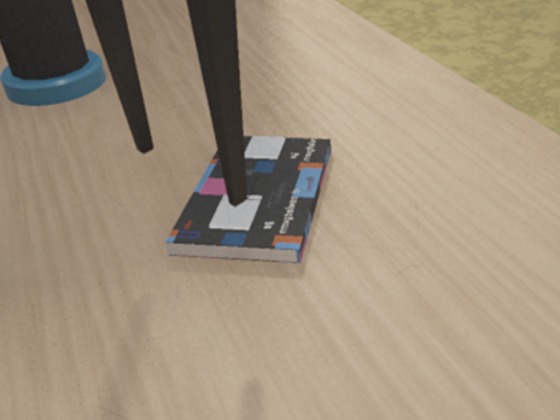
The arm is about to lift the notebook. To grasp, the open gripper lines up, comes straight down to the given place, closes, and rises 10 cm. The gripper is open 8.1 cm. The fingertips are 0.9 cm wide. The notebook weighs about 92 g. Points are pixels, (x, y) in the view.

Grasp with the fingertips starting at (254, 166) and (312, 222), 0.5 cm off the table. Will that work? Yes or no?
No
